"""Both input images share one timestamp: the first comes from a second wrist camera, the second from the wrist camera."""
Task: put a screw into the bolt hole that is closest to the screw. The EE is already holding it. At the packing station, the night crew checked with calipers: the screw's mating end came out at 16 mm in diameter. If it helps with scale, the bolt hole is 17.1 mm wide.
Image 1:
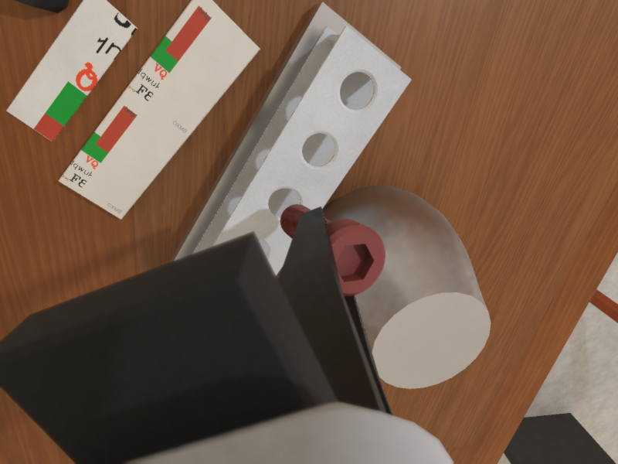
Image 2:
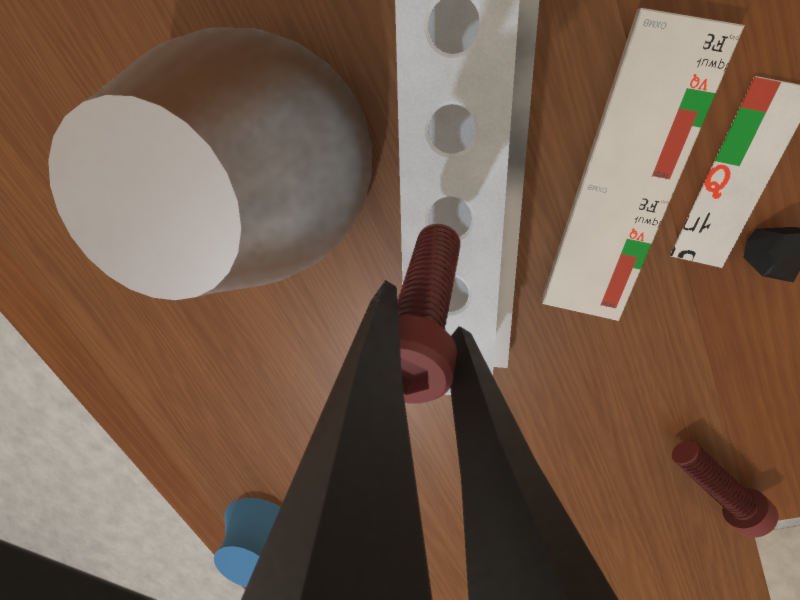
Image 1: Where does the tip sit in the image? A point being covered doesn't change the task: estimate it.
[295, 220]

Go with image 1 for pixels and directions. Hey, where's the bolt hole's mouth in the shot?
[284, 204]

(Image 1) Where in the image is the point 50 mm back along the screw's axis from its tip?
[338, 251]

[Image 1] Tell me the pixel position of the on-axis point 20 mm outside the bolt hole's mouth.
[290, 220]

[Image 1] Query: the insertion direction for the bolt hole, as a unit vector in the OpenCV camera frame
[-0.19, -0.47, 0.86]

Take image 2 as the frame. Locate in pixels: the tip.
[439, 241]

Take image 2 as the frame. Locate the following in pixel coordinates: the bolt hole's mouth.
[449, 218]

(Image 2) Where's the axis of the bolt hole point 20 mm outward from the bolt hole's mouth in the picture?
[443, 235]

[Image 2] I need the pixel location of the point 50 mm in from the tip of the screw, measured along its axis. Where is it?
[413, 341]

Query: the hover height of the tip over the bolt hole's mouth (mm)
22 mm

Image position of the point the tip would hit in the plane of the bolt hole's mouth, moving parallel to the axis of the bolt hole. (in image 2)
[445, 223]

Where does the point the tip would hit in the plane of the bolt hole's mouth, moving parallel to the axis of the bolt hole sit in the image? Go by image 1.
[289, 202]

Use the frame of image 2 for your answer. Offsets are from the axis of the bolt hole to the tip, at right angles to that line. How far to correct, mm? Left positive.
-1 mm

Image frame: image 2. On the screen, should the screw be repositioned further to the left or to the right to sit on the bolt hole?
It should be repositioned further to the right.

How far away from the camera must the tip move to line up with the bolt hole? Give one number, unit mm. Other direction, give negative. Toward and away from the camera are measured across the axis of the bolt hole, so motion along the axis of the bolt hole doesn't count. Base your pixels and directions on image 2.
-2

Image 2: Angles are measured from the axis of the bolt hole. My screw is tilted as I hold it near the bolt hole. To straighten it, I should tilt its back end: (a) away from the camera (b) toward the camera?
b

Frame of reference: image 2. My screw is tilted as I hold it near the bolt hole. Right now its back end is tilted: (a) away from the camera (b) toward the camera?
a

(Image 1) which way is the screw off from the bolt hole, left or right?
right
